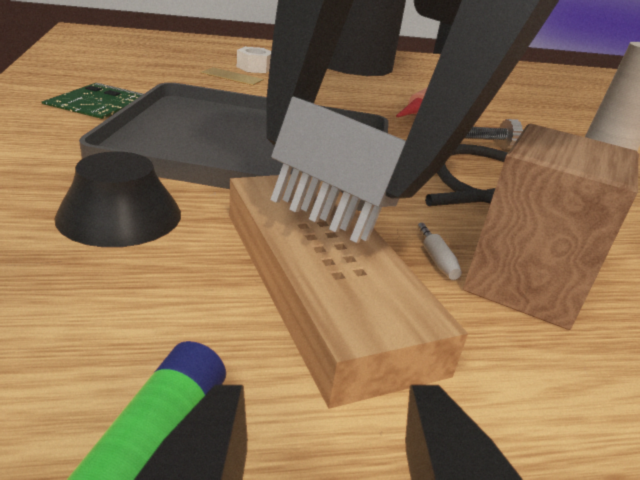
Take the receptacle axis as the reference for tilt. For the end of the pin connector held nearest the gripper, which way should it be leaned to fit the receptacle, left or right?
left
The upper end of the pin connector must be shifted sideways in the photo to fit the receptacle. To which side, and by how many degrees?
Left, 13°
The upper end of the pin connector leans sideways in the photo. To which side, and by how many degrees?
Right, 13°
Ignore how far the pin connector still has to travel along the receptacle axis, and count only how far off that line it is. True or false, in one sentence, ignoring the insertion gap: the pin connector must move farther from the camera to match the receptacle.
True, it must move farther from the camera.
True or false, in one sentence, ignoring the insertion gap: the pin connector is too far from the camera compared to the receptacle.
False, it is not too far from the camera.
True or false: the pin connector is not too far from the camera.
True
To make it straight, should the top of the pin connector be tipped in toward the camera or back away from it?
It should be tipped 17 degrees in toward the camera.
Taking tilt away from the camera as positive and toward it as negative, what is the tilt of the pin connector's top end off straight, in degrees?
+17°
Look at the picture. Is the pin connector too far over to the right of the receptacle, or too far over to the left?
left
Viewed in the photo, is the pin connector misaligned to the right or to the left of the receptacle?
Left
